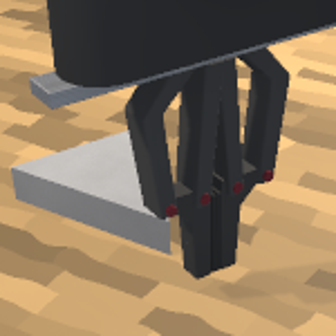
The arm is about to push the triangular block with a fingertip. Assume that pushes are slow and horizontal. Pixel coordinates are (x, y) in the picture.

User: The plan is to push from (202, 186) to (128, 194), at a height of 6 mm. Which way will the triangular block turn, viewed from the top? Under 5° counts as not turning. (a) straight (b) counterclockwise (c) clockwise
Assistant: c
